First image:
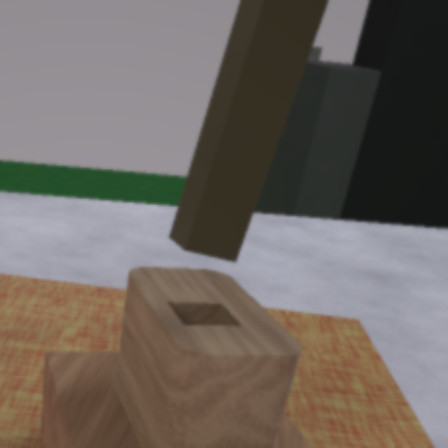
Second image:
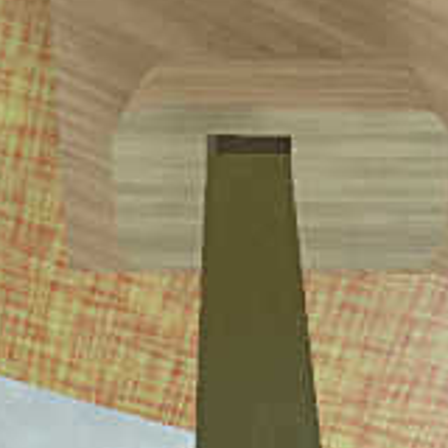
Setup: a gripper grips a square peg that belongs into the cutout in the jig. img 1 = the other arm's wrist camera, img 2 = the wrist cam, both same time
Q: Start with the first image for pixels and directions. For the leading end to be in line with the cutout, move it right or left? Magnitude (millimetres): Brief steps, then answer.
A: Leading end at (201, 249), cutout at (203, 313)
Gap along the axis ≈ 18.3 mm
Pushed straight in, it lands at (190, 312)
Its miss has a component of 13.5 px left
Scale that way ≈ 3.43 px/mm
Offset = 13.5 / 3.43 = 3.9 mm
Answer: right, 3.9 mm
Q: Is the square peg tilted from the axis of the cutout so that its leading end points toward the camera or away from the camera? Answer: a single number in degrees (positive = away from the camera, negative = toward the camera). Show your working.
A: If it were straight, the square peg would be seen about 75° from end-on
It's seen about 82° from end-on
Its back end leans 82 - 75 = 7° away from the camera, so its leading end points toward the camera
Answer: -7
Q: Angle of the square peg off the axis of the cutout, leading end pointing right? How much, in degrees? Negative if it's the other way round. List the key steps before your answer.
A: Leading end at (201, 249)
50 mm back along its center line: (268, 45)
If it were straight, that would be at (240, 38)
The difference has a component of 29.2 px right
At about 4.19 px/mm, that's 29.2 / 4.19 = 7.0 mm
Its back end leans asin(7.0 / 50) = 8° that way, so its leading end points left
Answer: -8
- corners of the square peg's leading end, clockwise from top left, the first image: (168, 237), (216, 248), (236, 262), (184, 250)
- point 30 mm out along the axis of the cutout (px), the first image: (224, 207)
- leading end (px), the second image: (248, 189)
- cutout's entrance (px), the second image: (248, 175)
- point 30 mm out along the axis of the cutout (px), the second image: (241, 233)
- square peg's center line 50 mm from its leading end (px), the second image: (254, 365)
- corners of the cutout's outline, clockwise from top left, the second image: (205, 134), (290, 135), (290, 214), (207, 213)
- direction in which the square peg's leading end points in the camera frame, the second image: [-0.08, -0.44, 0.89]
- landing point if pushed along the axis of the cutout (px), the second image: (252, 157)
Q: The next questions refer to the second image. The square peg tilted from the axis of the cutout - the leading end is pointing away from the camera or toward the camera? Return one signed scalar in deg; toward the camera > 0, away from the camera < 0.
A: 9
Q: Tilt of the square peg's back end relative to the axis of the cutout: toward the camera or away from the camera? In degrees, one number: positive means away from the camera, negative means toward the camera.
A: 9
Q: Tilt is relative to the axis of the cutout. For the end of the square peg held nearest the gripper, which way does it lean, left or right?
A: right
